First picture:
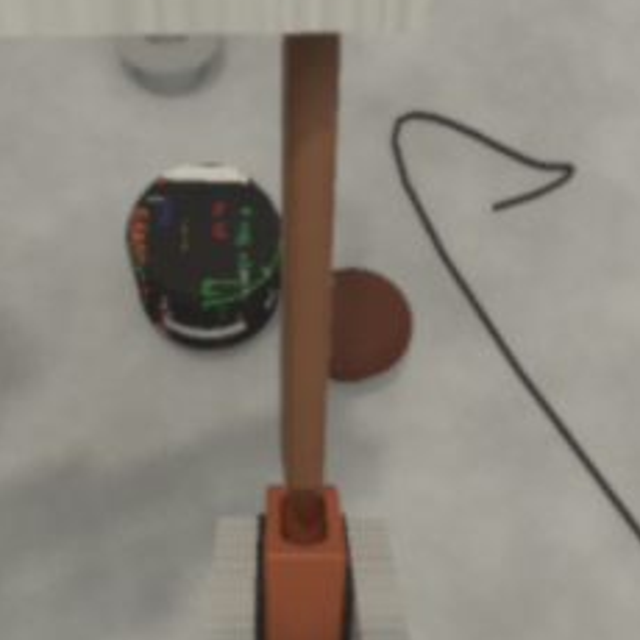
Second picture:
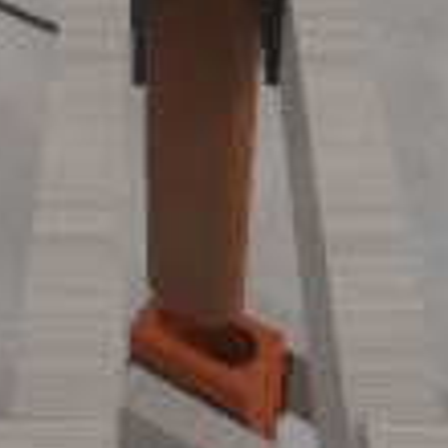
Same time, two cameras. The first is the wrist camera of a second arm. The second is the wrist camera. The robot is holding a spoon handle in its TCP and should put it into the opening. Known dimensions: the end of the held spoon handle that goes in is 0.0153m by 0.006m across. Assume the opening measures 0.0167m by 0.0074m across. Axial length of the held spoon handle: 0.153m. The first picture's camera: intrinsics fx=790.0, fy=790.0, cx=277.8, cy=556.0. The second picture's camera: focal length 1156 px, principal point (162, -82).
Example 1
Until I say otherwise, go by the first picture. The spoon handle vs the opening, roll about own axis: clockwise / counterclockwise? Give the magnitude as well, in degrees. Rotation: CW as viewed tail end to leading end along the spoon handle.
3 degrees counterclockwise
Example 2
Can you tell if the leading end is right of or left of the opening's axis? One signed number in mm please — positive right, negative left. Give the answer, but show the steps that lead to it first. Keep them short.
Leading end at (300, 487), opening at (303, 516)
Gap along the axis ≈ 4.1 mm
Pushed straight in, it lands at (300, 510)
Its miss has a component of 3.4 px left
Scale that way ≈ 6.37 px/mm
Offset = 3.4 / 6.37 = 0.5 mm
Answer: -0.5
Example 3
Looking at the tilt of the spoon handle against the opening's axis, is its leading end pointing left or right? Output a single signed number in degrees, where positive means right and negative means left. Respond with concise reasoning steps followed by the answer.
Leading end at (300, 487)
50 mm back along its center line: (308, 121)
If it were straight, that would be at (307, 121)
The difference has a component of 0.8 px right
At about 8.38 px/mm, that's 0.8 / 8.38 = 0.1 mm
Its tail end leans asin(0.1 / 50) = 0° that way
Answer: 0
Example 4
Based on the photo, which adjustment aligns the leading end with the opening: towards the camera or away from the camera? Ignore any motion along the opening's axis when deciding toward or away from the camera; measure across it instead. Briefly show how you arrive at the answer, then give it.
The first picture: leading end at (300, 487), opening at (303, 516)
The second picture: leading end at (194, 310), opening at (206, 331)
Let g be the gap along the axis, d the offset away from the first picture's camera, and s the offset to the right in the first picture
s ≈ -0.5 mm
In the first picture it looks 4.5 mm out along the axis: 0.85 g + 0.52 d = 4.5
In the second picture it looks -2.0 mm across the axis (right is positive): -0.86 d + 0.51 s = -2.0
Solving: g = 4.1 mm, d = 2.0 mm
Answer: towards
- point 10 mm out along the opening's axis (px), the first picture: (304, 459)
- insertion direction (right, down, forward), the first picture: [0.00, 0.83, 0.56]
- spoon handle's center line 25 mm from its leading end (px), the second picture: (197, 195)
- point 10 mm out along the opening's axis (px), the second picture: (208, 289)
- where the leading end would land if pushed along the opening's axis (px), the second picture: (193, 327)
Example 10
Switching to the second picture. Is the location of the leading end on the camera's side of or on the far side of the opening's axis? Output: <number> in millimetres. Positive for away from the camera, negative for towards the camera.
0.6
